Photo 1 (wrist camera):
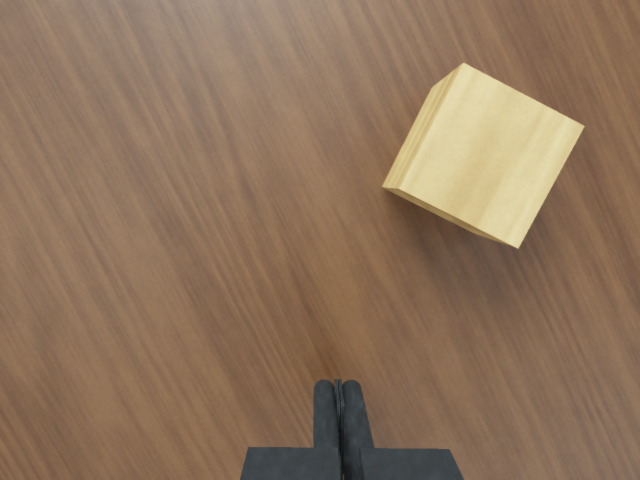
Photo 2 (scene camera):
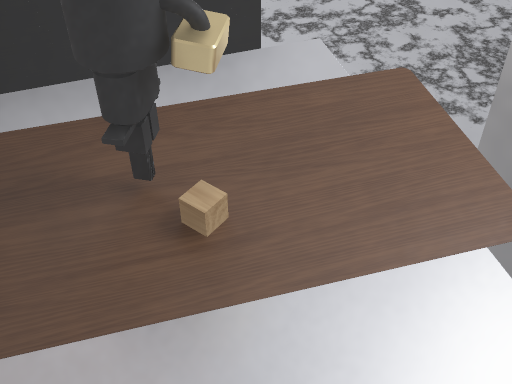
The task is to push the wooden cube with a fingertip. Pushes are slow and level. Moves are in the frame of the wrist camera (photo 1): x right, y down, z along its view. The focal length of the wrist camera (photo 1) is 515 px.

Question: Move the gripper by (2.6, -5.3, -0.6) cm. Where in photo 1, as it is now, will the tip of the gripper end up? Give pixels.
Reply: (449, 199)

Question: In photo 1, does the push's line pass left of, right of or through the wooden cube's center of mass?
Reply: Through it

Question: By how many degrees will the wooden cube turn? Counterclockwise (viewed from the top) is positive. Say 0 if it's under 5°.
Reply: 0

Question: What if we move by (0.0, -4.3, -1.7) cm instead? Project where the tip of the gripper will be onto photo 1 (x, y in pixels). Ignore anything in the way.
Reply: (339, 242)

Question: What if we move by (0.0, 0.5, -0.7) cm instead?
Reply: (337, 446)
